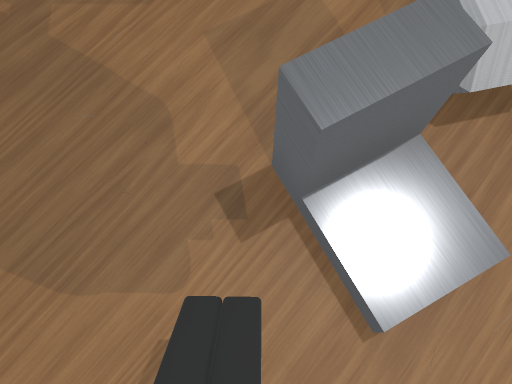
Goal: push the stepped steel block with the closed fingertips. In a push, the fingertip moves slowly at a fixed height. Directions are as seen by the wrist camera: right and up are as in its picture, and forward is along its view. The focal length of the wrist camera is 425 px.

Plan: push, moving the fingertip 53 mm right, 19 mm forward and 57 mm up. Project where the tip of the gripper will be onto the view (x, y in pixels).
[395, 115]

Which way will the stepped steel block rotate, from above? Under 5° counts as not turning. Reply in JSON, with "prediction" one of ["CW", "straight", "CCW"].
{"prediction": "CW"}
